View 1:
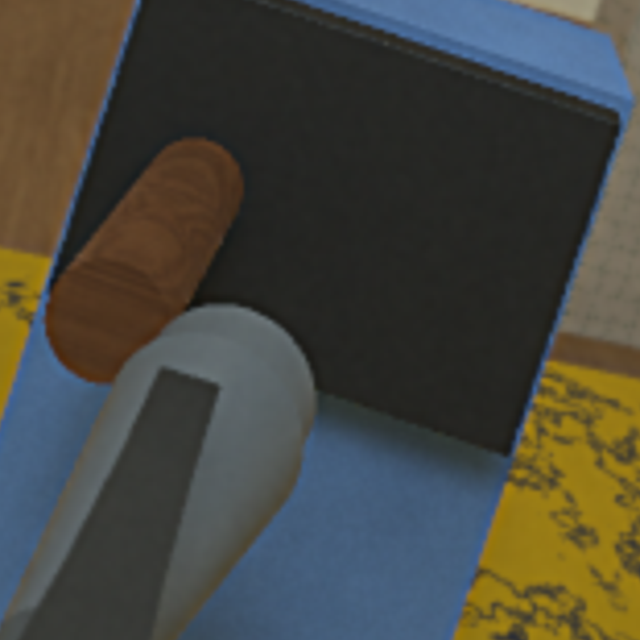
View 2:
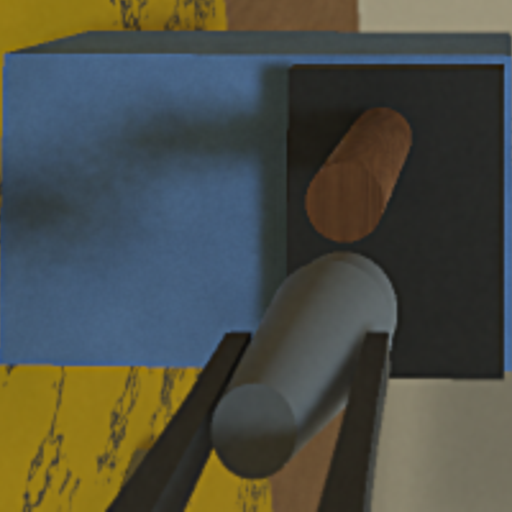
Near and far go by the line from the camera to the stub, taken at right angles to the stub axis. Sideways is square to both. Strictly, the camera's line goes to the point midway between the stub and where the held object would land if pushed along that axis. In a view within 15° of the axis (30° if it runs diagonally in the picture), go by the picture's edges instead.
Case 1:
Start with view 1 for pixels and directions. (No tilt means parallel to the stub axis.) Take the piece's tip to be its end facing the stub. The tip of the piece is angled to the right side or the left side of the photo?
It is angled to the right side.
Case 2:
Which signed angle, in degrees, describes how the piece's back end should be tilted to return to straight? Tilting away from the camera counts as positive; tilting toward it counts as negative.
-5°
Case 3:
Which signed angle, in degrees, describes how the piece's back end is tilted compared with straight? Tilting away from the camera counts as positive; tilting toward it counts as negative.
+5°
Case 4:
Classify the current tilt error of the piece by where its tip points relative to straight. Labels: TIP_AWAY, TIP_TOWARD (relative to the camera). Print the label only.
TIP_TOWARD
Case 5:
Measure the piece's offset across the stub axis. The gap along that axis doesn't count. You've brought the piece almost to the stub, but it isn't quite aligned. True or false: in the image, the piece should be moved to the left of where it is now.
True
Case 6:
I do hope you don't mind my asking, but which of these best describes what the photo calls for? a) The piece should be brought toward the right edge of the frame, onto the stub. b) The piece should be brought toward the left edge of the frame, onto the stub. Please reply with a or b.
b
